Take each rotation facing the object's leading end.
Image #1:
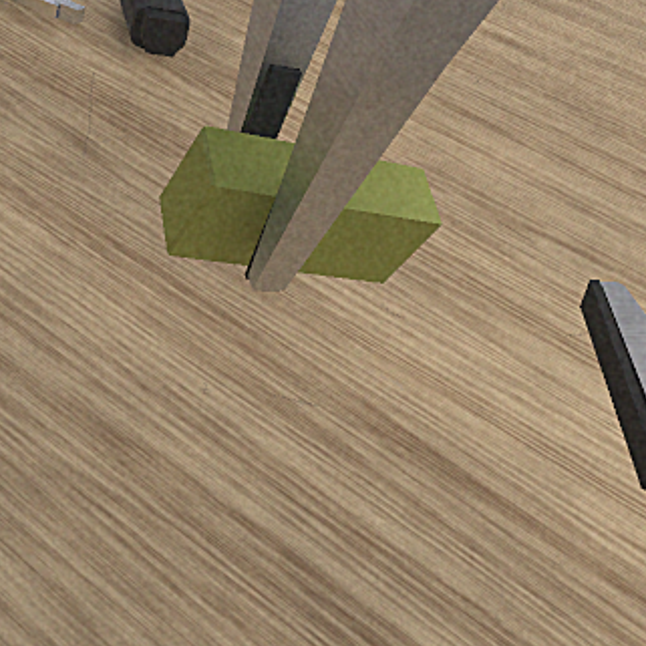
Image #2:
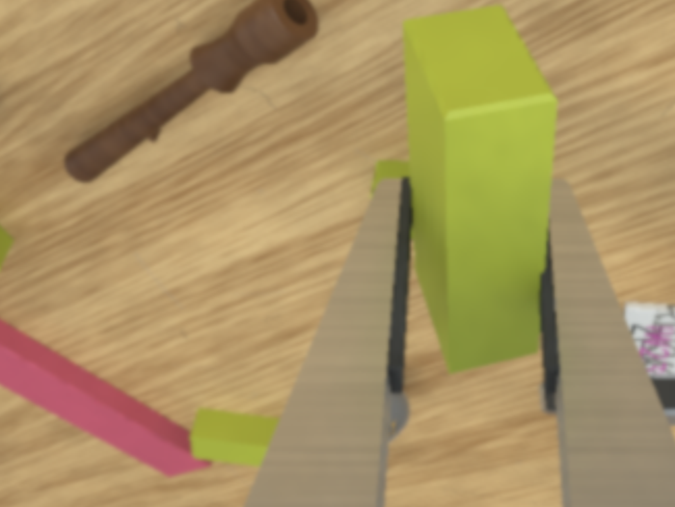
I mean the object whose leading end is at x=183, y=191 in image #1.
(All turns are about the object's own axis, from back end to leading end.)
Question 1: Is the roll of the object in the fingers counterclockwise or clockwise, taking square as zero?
Clockwise
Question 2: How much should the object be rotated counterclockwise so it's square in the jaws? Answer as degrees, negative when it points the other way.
16
